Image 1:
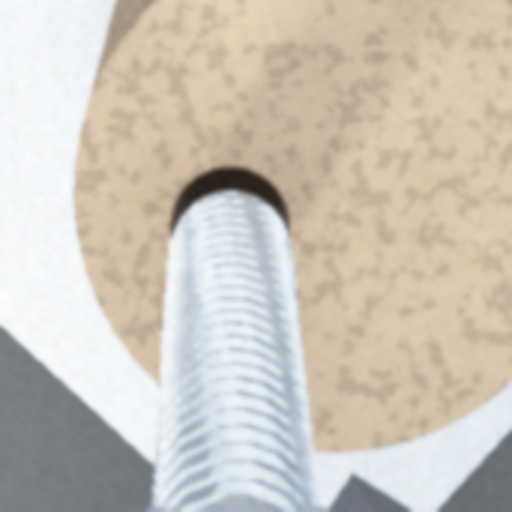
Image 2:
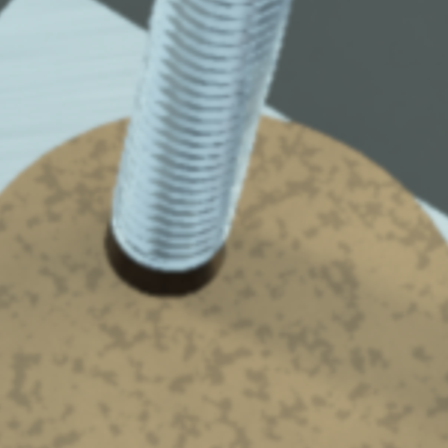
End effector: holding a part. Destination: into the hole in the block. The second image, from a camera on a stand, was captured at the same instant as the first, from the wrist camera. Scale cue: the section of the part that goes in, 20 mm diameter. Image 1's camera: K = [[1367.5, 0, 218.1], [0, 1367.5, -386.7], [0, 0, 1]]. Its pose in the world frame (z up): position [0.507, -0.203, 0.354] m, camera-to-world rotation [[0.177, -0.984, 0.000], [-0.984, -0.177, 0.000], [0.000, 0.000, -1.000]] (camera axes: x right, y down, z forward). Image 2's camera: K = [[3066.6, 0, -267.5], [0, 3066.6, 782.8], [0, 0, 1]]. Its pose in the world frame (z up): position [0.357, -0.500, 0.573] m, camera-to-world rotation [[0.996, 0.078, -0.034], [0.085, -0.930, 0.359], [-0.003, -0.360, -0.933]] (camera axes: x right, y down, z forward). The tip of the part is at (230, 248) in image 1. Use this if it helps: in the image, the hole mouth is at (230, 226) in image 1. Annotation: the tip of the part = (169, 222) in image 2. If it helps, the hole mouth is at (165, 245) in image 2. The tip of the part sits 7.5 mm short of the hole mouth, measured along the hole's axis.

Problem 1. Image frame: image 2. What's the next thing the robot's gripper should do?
It's lined up and straight, so slide it straight in.
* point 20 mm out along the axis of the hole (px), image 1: (231, 284)
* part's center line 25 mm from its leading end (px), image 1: (232, 328)
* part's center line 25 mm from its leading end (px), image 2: (189, 138)
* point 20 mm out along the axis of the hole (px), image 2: (180, 181)
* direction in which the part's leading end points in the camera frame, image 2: [0.00, 0.36, 0.93]
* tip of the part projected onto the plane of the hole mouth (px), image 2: (163, 245)
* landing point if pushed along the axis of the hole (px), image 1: (230, 228)
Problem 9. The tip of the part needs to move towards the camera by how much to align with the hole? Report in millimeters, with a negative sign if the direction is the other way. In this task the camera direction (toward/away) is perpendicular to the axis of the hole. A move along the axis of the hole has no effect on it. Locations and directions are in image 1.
0
